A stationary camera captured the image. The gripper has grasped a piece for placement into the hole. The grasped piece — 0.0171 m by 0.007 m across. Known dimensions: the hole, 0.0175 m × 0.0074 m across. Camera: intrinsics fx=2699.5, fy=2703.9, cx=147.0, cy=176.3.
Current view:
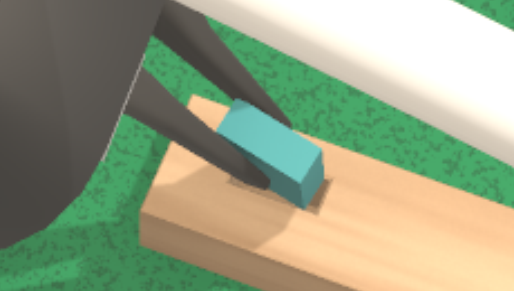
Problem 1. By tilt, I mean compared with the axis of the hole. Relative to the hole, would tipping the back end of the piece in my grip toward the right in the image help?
Yes
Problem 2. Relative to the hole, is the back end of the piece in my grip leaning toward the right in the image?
No
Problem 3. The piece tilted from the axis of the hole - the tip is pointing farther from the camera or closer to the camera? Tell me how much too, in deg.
18.0° farther
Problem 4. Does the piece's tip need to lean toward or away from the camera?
It needs to lean toward the camera.
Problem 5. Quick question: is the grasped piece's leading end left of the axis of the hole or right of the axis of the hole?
left
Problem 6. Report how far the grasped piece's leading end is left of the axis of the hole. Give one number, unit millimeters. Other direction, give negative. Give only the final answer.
+1.0
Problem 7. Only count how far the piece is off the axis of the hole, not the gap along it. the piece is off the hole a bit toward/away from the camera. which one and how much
toward, 3.5 mm
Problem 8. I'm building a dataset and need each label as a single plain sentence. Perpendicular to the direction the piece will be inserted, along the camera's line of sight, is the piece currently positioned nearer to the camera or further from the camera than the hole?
It is positioned nearer to the camera.
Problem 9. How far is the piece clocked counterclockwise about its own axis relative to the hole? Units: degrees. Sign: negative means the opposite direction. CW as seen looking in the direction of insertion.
-11.3
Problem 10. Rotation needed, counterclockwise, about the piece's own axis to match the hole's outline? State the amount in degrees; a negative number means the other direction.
+11.3
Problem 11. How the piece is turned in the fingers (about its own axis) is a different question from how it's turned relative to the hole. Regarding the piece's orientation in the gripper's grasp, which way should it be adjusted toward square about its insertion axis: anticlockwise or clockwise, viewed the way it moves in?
Anticlockwise
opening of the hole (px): [279, 179]
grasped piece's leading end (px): [274, 170]
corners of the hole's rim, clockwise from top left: [242, 147], [329, 179], [316, 212], [228, 180]
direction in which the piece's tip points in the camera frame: [0.08, 0.15, 0.99]
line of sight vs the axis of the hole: 26.2°
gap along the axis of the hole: 10.9 mm
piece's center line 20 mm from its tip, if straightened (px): [279, 120]
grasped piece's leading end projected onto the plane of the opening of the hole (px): [272, 196]
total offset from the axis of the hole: 3.6 mm
